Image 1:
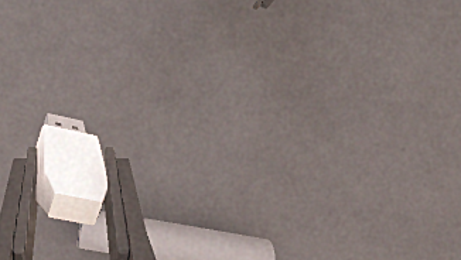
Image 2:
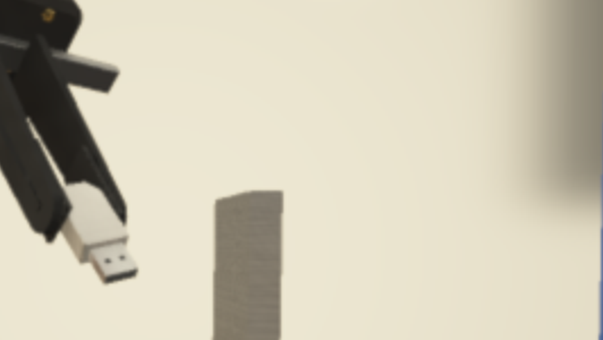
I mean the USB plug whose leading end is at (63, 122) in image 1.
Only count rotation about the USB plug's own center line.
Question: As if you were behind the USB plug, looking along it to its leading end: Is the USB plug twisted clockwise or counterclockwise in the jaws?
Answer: clockwise
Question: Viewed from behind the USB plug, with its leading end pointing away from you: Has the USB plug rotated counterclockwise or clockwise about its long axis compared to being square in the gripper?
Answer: clockwise
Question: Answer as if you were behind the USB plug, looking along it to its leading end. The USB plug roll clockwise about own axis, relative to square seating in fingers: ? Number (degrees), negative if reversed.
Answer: 16
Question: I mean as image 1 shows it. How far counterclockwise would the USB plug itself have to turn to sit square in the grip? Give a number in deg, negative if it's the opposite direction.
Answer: 16
